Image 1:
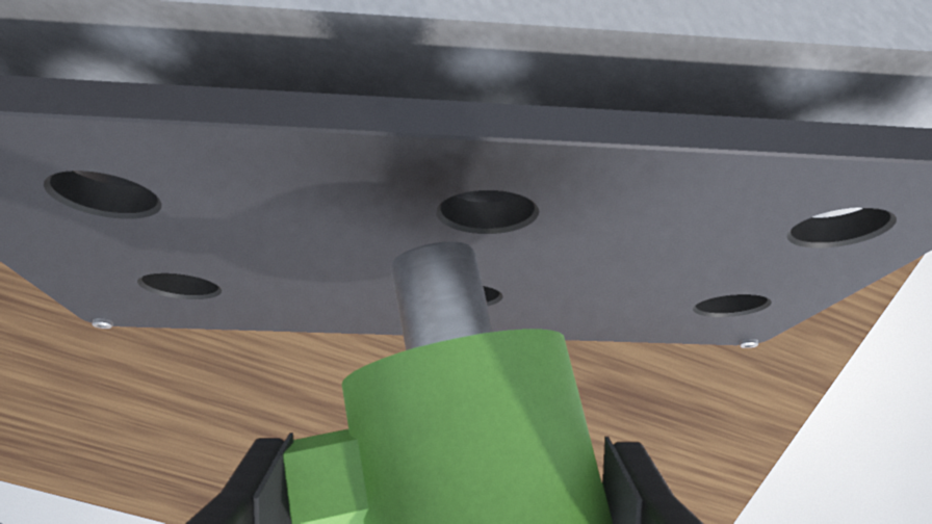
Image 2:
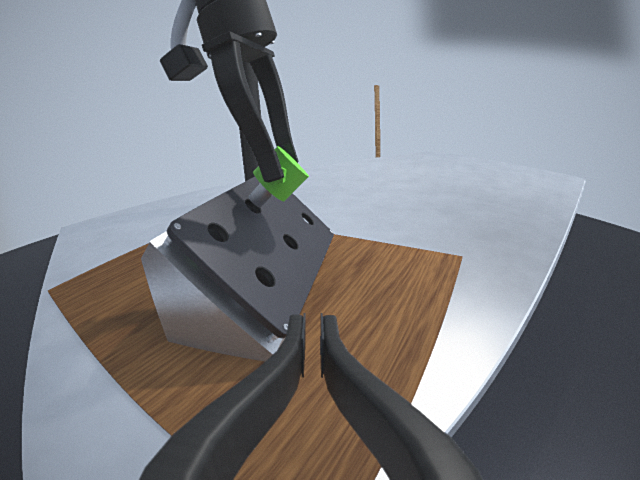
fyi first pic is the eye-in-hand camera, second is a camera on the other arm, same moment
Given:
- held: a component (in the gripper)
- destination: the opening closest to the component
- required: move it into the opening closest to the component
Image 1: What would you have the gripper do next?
Tilt the component's tail end 12 degrees left and 2 degrees closer to the camera, pivoting on its tip. Shift the component 9 mm right and 1 mm farther from the camera. Then slide it straight in.
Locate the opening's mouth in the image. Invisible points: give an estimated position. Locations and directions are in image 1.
[487, 213]
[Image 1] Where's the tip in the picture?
[432, 257]
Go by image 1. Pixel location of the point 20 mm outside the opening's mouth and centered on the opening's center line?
[488, 324]
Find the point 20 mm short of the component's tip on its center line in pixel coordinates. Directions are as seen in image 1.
[456, 373]
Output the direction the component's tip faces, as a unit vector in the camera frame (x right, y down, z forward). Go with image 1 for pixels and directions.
[-0.21, -0.93, 0.32]
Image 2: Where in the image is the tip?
[254, 201]
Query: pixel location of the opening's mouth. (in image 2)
[253, 206]
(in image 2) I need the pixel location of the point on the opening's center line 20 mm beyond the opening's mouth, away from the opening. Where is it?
[266, 190]
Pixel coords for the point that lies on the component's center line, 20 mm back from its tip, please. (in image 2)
[270, 184]
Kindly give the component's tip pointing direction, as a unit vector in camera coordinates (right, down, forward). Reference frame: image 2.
[-0.71, 0.68, 0.20]
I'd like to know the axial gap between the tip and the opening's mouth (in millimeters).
9
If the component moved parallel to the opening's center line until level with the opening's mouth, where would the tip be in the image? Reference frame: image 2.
[248, 208]
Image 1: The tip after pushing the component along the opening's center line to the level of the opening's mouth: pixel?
[433, 209]
